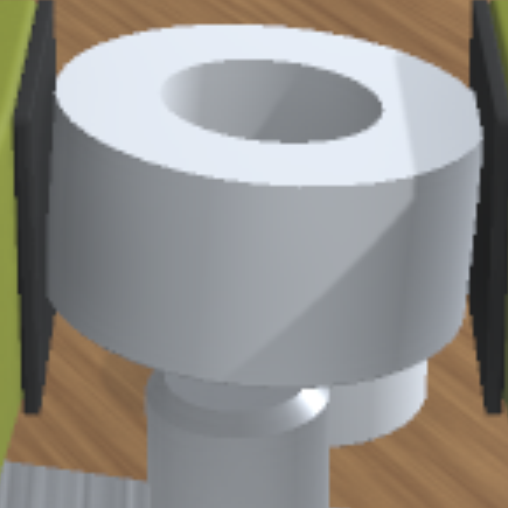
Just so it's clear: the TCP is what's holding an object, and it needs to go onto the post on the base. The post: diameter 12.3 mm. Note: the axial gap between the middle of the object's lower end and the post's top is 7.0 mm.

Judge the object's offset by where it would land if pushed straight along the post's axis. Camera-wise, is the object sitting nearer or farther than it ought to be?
nearer
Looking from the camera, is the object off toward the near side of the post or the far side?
Near side
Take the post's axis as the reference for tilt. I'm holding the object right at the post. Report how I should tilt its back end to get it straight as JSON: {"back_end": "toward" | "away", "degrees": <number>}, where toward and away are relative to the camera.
{"back_end": "toward", "degrees": 4.0}
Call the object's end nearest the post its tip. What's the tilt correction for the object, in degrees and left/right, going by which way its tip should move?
4.8° right
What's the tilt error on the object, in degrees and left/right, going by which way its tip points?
4.8° left
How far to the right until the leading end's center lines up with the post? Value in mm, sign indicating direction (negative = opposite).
-1.2
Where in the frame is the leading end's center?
(254, 292)
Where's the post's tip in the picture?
(237, 372)
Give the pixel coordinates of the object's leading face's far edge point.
(252, 207)
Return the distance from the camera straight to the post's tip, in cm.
18.6 cm
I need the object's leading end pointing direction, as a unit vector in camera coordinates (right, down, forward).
[-0.08, 0.93, 0.36]
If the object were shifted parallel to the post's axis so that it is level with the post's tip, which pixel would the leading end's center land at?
(255, 385)
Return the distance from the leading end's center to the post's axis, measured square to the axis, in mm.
1.9 mm
